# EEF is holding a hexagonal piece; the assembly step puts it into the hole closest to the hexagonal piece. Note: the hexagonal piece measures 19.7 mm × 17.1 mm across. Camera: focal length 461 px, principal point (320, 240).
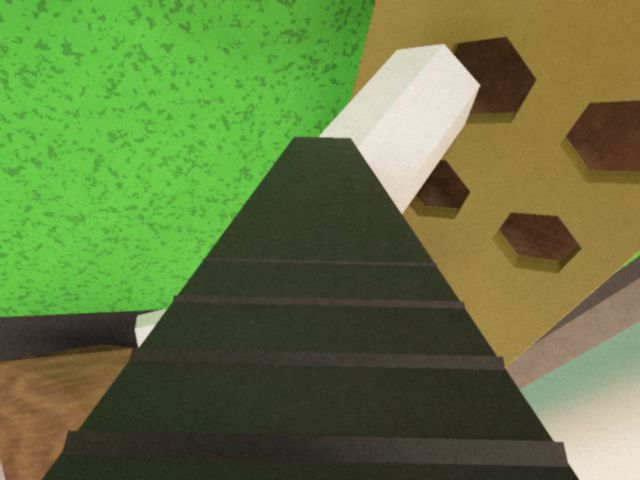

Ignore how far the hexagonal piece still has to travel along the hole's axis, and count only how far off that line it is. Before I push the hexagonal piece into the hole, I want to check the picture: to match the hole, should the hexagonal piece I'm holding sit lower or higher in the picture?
lower
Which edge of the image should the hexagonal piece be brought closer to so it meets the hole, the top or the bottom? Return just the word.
bottom
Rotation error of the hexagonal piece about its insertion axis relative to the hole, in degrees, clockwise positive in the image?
-3
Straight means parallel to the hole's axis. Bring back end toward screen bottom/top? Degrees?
Toward screen top, 12°
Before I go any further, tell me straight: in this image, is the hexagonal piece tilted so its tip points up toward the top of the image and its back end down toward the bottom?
Yes
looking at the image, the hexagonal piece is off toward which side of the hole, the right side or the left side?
the left side
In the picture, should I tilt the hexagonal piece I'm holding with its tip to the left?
Yes
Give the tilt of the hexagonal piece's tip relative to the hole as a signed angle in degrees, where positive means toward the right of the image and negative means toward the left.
+4°
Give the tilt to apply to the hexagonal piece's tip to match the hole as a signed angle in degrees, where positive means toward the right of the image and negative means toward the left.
-4°
